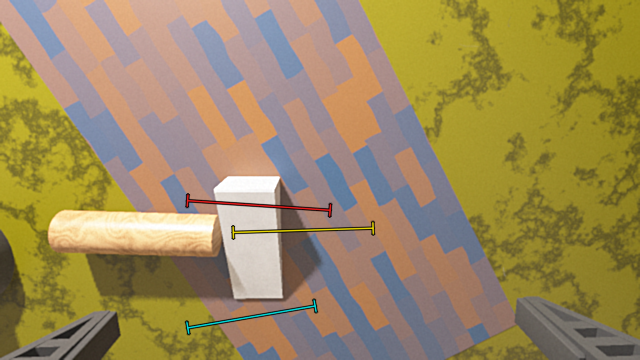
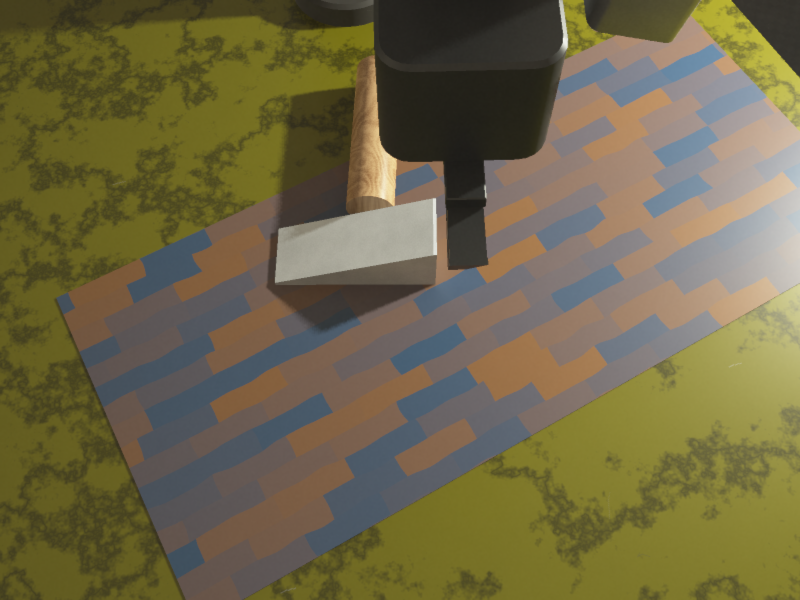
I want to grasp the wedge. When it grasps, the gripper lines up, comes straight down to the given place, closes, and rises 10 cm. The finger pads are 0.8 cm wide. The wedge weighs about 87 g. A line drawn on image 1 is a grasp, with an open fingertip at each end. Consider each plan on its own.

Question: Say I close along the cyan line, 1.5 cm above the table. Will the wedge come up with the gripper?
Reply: No.

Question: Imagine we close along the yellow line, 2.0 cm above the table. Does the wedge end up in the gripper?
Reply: No
